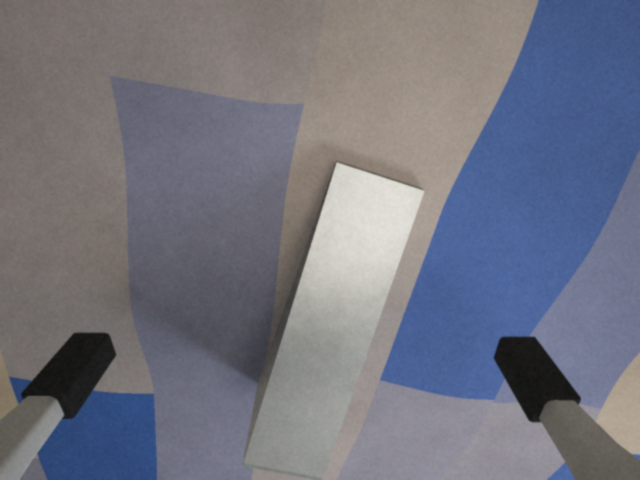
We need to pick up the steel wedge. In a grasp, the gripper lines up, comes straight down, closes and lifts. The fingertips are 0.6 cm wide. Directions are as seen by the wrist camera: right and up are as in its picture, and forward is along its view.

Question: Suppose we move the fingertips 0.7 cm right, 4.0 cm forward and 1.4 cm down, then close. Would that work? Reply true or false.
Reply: true

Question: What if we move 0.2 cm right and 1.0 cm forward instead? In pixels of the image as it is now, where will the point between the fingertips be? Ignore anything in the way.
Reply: (311, 336)

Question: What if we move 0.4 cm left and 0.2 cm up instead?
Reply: (290, 338)

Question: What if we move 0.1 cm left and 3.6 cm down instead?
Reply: (300, 469)

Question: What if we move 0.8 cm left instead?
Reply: (276, 345)
